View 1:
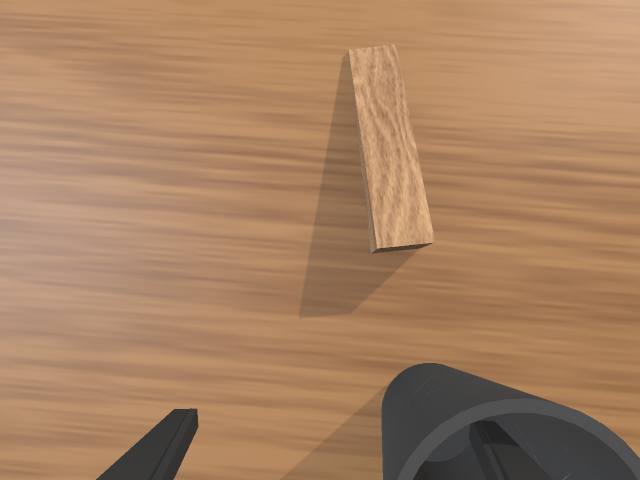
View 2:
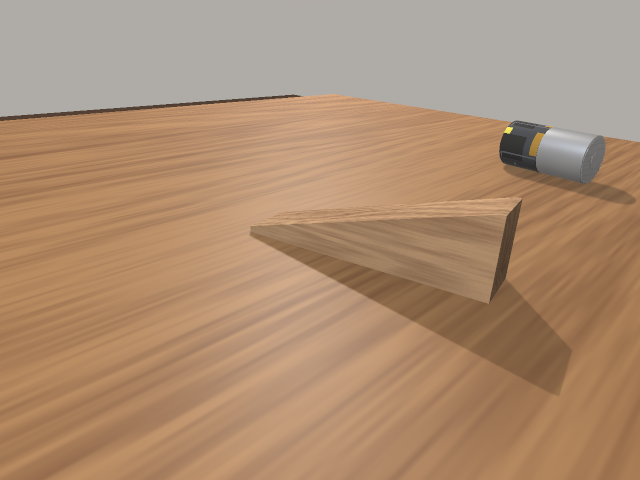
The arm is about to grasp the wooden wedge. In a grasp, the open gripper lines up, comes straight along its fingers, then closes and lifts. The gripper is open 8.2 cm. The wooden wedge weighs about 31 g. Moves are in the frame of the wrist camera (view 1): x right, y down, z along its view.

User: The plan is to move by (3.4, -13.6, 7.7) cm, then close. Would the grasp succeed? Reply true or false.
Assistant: false
